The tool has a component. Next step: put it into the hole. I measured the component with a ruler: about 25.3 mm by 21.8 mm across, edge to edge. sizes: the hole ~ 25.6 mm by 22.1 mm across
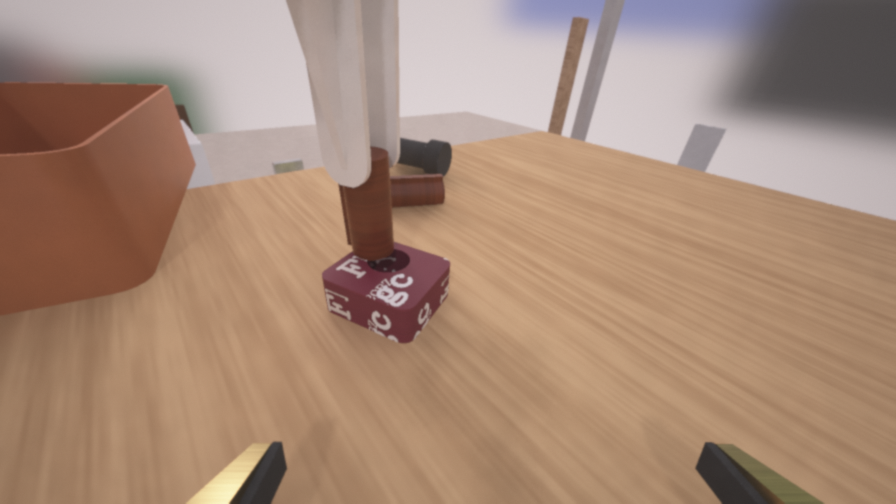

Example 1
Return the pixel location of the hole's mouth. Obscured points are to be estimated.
(388, 259)
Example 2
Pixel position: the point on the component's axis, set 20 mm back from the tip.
(370, 215)
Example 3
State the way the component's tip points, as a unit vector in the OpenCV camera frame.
[-0.04, 0.82, 0.57]
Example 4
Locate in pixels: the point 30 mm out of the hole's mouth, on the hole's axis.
(386, 206)
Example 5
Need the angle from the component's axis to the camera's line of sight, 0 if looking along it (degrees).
56°
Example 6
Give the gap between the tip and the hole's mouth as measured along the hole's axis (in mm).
2 mm
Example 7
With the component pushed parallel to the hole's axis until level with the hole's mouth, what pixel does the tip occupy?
(373, 250)
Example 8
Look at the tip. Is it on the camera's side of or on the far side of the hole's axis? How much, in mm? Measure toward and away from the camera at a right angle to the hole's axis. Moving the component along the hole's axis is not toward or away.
far side, 10 mm
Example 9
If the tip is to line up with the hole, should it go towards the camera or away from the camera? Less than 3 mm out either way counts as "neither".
towards
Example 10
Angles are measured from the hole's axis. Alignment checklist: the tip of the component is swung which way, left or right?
right
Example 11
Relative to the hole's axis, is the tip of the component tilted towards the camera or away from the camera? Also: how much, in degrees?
away, 2°
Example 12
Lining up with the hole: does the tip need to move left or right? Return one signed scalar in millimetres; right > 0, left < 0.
7
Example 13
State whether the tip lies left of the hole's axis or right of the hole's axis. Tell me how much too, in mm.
left, 7 mm
